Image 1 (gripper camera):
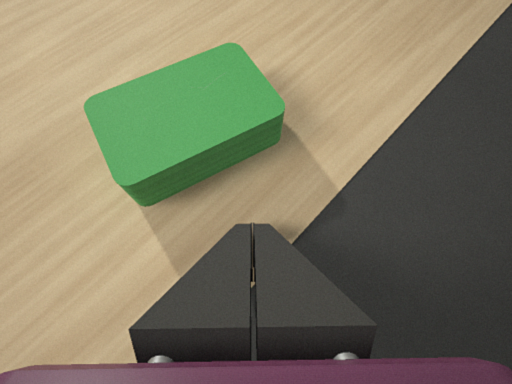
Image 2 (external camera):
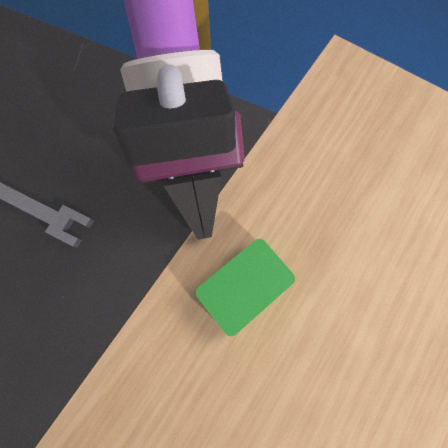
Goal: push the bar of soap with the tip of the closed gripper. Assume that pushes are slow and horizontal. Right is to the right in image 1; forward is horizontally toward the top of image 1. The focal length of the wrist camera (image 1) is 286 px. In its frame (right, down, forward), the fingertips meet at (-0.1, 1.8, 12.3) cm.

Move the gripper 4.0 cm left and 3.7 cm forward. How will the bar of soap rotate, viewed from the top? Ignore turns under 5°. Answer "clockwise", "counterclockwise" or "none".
clockwise

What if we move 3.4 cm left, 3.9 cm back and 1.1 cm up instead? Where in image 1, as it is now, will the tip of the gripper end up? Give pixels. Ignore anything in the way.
(153, 337)

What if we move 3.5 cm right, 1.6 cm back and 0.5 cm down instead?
(335, 273)

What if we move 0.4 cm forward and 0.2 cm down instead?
(252, 225)

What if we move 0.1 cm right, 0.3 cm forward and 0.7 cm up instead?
(253, 221)
